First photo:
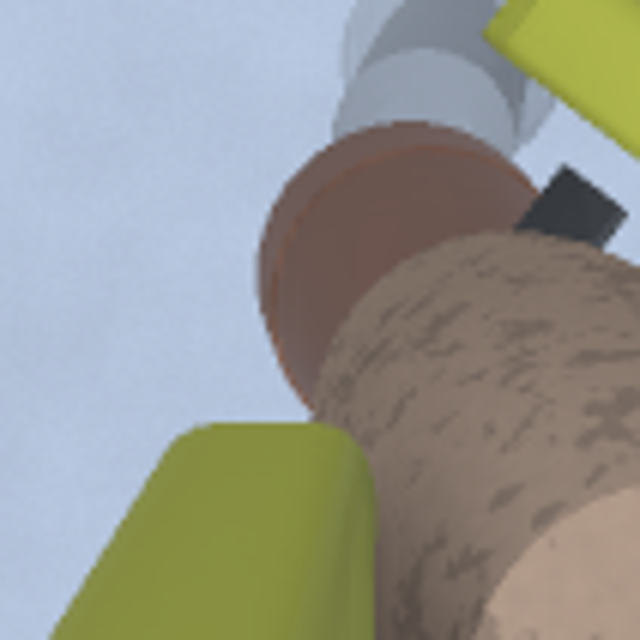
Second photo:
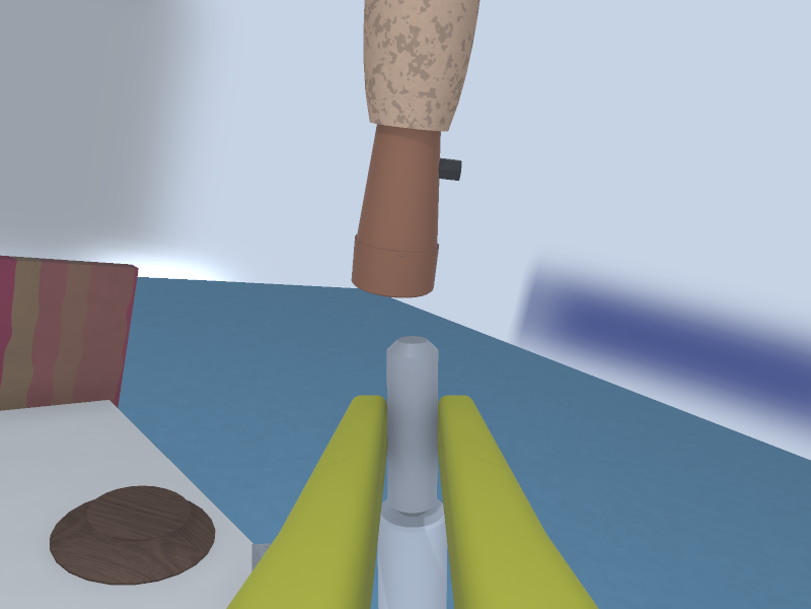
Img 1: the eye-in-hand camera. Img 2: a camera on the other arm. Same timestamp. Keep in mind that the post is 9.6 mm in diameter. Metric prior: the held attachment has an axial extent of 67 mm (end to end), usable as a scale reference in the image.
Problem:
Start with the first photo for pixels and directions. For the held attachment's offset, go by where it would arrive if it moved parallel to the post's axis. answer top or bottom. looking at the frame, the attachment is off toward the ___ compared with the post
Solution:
bottom
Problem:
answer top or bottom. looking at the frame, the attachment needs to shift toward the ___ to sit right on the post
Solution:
top
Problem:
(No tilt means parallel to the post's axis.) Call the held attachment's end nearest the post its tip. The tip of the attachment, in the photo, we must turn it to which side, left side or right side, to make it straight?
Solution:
right
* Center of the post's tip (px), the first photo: [421, 146]
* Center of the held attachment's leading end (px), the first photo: [406, 270]
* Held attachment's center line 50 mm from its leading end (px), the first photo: [581, 543]
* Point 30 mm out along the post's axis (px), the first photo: [382, 254]
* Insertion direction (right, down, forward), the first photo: [0.04, -0.04, 1.00]
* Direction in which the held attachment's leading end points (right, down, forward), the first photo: [-0.14, -0.04, 0.99]
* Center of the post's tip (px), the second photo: [412, 339]
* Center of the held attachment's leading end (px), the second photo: [392, 284]
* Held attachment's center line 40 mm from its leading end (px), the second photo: [417, 41]
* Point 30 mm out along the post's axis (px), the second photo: [412, 174]
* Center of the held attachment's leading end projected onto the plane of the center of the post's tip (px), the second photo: [392, 343]
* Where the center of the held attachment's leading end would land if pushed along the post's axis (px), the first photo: [419, 230]
